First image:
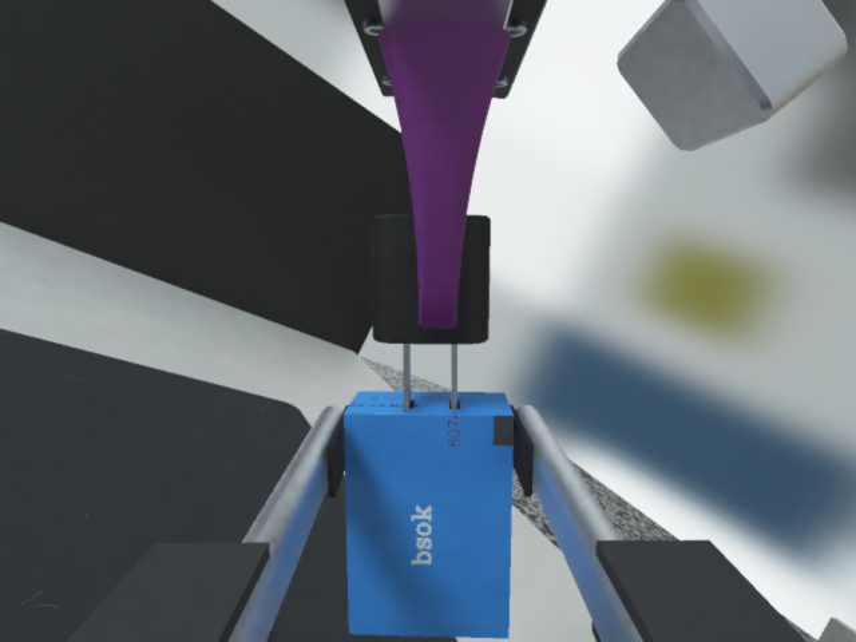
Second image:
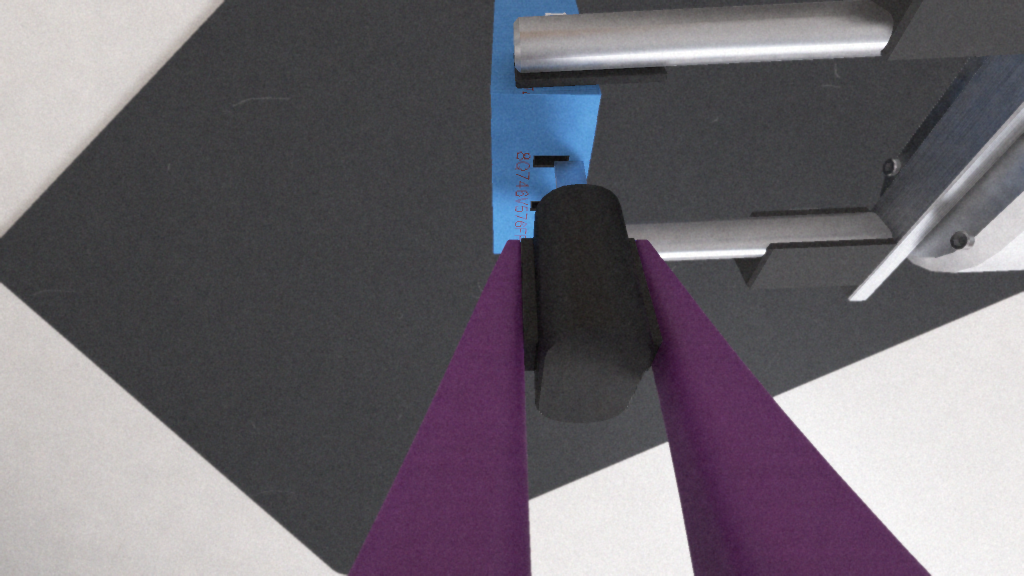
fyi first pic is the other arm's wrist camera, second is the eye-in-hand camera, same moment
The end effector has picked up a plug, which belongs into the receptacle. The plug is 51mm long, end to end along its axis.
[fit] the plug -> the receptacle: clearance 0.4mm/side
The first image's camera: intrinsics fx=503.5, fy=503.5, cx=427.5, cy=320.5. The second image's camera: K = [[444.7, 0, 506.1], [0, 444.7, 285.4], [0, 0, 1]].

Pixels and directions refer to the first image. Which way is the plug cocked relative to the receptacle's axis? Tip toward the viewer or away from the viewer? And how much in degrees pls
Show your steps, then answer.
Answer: If it were straight, the plug would be seen about 72° from end-on
It's seen about 73° from end-on
Its rear end leans 73 - 72 = 1° away from the viewer, so its tip points toward the viewer
So: toward, 1 deg
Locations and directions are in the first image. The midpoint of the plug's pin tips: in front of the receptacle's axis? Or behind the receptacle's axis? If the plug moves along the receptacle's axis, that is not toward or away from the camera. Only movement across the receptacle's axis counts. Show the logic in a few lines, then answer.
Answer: The first image: tip at [430, 408], receptacle at [431, 404]
The second image: tip at [565, 186], receptacle at [548, 184]
Let g be the gap along the axis, d the offset away from the first image's camera, and s the offset to the right in the first image
s ≈ -0.4 mm
In the first image it looks -1.0 mm out along the axis: 0.96 g + 0.3 d = -1.0
In the second image it looks 3.9 mm across the axis (right is positive): -0.99 d + 0.12 s = 3.9
Solving: g = 0.2 mm, d = -4.0 mm
So: in front
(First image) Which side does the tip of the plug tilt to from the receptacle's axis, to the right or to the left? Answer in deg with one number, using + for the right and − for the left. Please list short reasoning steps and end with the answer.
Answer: Tip at [430, 408]
20 mm back along its center line: [430, 335]
If it were straight, that would be at [430, 335]
The difference has a component of 0.3 px to the right
At about 3.77 px/mm, that's 0.3 / 3.77 = 0.1 mm
Its rear end leans asin(0.1 / 20) = 0° that way
So: 0
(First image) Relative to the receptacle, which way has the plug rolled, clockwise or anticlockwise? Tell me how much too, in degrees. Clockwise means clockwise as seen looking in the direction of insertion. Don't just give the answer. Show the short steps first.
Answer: Across its tip, its midline runs from [404, 407] to [456, 408]
Matched to the receptacle, that would run from [404, 407] to [456, 408]
So it's rolled about 0°
So: 0 deg
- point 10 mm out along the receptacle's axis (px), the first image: [431, 369]
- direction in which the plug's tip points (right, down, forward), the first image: [0.00, 0.99, 0.12]
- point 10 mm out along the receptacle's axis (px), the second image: [551, 213]
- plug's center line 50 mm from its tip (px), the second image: [588, 380]
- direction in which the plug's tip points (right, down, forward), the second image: [0.01, -0.76, 0.64]
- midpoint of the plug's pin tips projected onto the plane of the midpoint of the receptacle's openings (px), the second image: [565, 185]
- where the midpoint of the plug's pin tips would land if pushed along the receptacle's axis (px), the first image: [430, 408]
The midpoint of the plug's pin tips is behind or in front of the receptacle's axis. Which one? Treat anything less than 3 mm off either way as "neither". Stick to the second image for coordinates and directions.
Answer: neither
